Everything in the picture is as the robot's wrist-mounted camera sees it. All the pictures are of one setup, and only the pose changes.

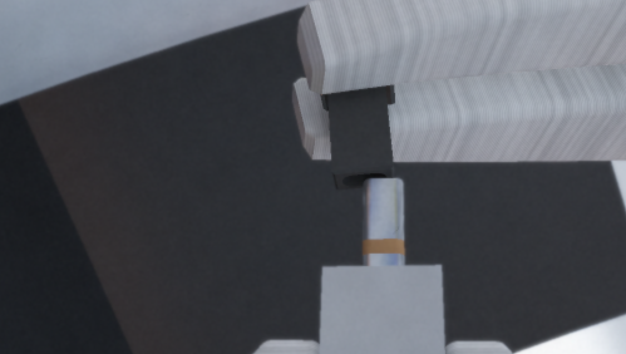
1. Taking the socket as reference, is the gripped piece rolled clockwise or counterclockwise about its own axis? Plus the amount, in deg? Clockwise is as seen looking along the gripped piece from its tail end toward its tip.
clockwise, 1°
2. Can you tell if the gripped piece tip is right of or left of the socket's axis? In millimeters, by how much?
right, 3 mm
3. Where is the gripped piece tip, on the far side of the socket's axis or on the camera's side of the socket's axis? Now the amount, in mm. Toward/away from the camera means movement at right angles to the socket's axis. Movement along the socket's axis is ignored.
0 mm
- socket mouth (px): (364, 179)

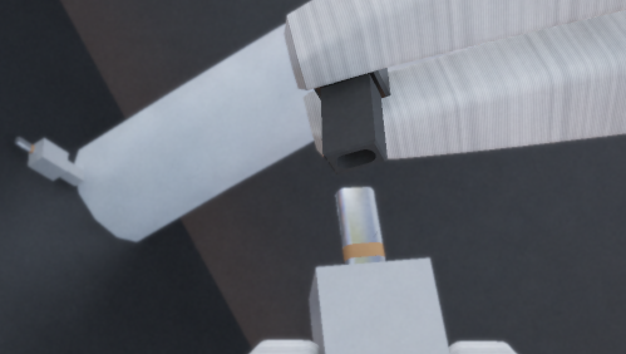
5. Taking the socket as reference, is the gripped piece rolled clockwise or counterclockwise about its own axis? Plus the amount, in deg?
clockwise, 28°
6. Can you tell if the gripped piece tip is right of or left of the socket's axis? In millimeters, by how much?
left, 1 mm
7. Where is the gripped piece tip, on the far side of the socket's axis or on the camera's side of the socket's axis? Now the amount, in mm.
camera's side, 2 mm
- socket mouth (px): (355, 159)

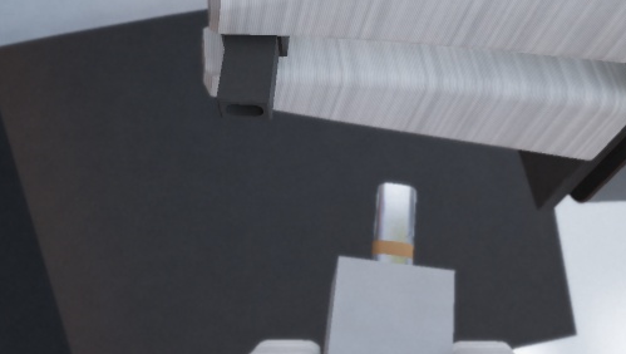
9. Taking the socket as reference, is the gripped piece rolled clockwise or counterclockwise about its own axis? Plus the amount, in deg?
clockwise, 6°
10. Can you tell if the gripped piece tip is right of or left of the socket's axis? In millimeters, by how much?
right, 27 mm
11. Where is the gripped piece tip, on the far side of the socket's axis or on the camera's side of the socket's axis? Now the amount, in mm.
camera's side, 11 mm
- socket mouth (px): (244, 110)

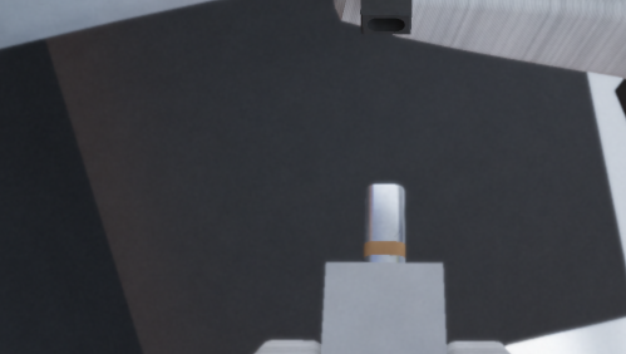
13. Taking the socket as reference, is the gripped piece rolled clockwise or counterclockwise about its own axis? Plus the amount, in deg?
0°
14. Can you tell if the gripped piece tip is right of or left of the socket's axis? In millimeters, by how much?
0 mm
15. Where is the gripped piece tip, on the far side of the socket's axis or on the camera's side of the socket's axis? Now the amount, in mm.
0 mm
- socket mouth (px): (386, 25)

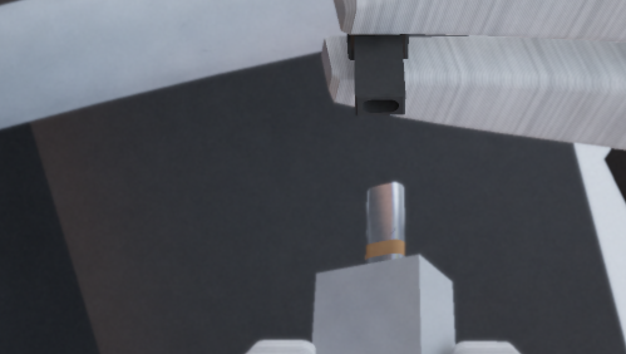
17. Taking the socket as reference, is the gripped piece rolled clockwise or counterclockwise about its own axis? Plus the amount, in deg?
counterclockwise, 27°
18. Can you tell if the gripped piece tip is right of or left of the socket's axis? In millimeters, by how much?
0 mm
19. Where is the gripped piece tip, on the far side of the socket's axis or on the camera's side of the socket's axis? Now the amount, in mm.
camera's side, 8 mm
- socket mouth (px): (380, 106)

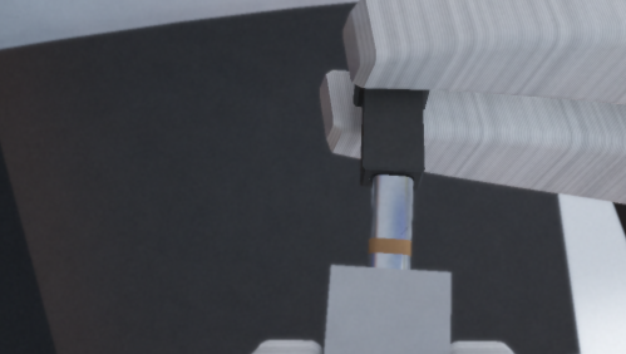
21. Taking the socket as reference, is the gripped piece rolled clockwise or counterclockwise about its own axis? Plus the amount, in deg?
counterclockwise, 2°
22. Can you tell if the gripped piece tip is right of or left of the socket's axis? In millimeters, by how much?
0 mm
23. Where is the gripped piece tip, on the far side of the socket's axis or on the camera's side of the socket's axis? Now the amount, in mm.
camera's side, 1 mm
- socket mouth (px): (391, 179)

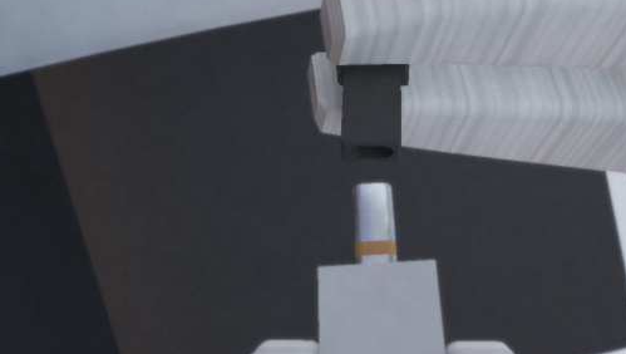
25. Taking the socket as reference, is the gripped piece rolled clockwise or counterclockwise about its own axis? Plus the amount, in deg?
0°
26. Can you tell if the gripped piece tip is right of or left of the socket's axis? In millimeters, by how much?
0 mm
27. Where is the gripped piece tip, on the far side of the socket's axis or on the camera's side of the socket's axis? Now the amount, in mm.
far side, 3 mm
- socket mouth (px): (371, 152)
